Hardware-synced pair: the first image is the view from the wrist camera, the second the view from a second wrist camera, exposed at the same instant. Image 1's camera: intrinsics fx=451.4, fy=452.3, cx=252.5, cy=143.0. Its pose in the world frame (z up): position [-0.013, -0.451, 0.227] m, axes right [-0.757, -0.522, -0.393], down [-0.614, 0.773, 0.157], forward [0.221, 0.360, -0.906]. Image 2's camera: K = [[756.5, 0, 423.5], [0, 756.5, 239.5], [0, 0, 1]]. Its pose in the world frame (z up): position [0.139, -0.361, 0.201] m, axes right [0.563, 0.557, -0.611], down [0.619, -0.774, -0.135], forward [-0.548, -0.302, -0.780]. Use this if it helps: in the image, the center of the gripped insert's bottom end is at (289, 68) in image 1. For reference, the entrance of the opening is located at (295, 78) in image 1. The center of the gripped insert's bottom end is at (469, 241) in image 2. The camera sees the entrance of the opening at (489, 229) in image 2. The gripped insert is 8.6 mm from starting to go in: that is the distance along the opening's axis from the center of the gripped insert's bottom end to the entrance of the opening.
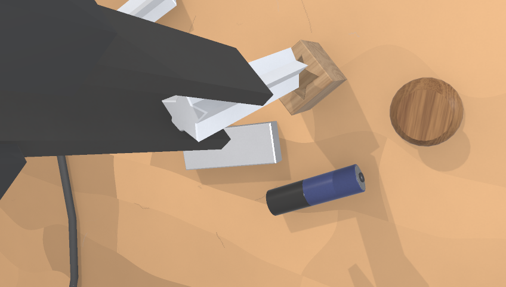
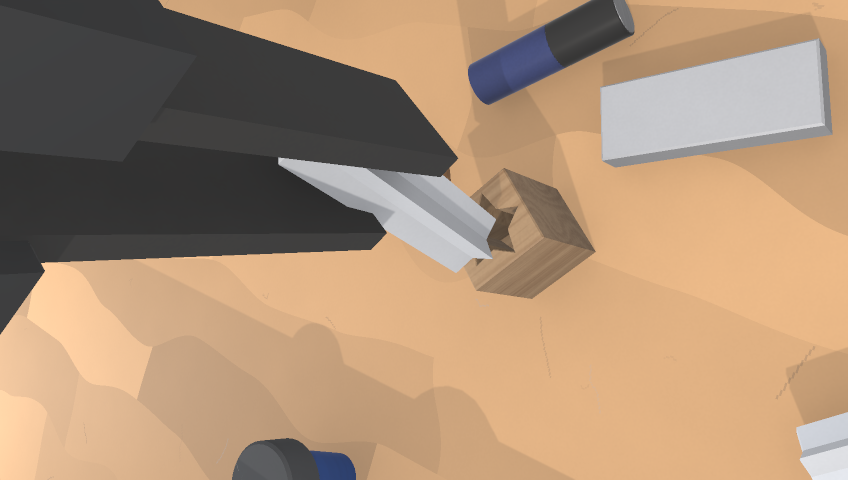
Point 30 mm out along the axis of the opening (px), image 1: (272, 80)
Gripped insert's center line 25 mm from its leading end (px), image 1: (261, 80)
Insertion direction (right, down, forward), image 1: [0.39, -0.16, 0.91]
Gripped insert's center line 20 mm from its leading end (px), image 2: (434, 215)
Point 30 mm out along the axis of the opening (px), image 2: (420, 210)
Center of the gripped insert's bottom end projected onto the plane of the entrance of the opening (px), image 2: (487, 245)
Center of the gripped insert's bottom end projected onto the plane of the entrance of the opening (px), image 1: (295, 68)

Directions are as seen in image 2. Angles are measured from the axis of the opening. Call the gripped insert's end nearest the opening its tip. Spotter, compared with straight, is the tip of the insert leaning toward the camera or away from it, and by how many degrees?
Away from the camera, 6°

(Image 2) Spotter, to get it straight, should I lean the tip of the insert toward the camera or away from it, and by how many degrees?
Toward the camera, 6°

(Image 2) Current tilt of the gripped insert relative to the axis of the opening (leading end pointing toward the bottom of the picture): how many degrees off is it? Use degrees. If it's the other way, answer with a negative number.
11

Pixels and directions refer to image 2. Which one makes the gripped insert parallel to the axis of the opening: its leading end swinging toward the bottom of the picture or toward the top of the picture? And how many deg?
11° up

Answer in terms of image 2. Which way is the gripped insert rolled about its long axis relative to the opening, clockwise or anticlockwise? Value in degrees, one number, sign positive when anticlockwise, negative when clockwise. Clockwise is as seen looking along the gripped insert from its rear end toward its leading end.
5

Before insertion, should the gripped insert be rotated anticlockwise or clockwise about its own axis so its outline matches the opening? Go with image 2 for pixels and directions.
Clockwise
